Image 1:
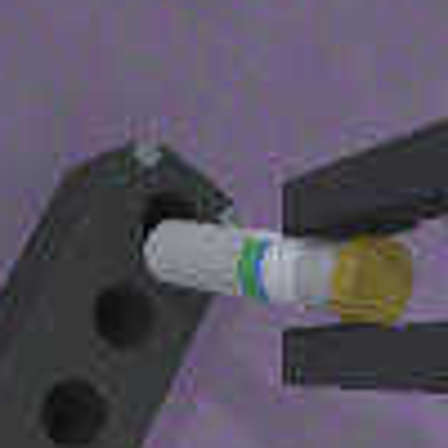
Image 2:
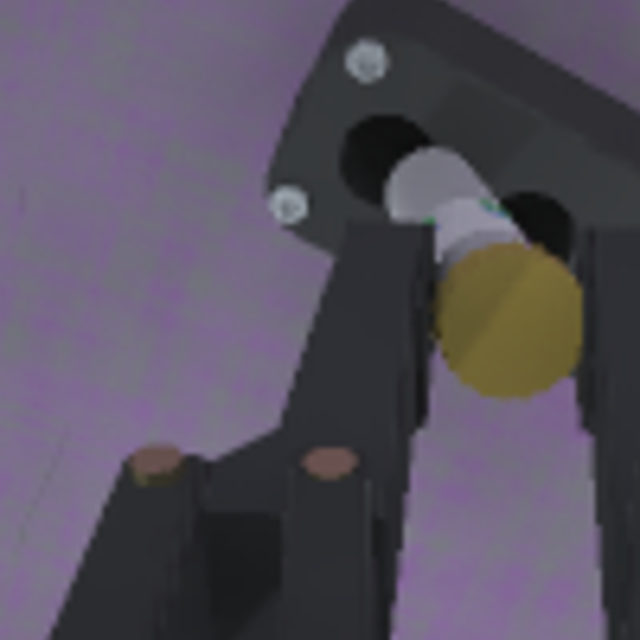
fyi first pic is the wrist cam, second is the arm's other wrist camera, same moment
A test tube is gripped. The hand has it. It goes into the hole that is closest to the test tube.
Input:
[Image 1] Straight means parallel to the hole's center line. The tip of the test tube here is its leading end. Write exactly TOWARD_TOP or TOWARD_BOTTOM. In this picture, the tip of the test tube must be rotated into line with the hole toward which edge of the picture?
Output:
TOWARD_BOTTOM
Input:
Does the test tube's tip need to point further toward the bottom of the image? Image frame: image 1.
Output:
Yes
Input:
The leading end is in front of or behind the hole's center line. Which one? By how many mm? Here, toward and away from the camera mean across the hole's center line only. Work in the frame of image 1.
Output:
5 mm in front
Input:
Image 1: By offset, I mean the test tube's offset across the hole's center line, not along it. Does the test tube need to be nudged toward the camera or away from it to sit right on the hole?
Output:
Away from it
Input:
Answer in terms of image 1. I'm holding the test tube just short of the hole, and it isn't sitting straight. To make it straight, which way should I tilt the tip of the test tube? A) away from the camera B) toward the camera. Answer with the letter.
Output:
A
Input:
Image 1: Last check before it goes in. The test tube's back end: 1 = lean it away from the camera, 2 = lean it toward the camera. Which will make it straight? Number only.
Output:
2
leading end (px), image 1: (168, 251)
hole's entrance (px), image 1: (171, 224)
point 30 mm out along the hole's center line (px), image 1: (244, 204)
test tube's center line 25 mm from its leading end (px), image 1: (242, 262)
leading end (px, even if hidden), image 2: (431, 192)
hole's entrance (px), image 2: (387, 162)
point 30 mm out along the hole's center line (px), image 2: (370, 244)
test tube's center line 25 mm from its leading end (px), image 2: (458, 236)
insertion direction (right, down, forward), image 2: [0.01, -0.50, 0.87]
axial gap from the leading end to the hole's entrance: 4 mm
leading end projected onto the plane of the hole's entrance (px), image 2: (433, 182)
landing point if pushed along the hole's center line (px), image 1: (159, 253)
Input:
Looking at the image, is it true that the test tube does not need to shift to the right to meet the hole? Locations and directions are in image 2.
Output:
Yes
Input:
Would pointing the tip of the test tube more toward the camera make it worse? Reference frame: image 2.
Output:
No
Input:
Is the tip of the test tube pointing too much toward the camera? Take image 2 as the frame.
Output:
No
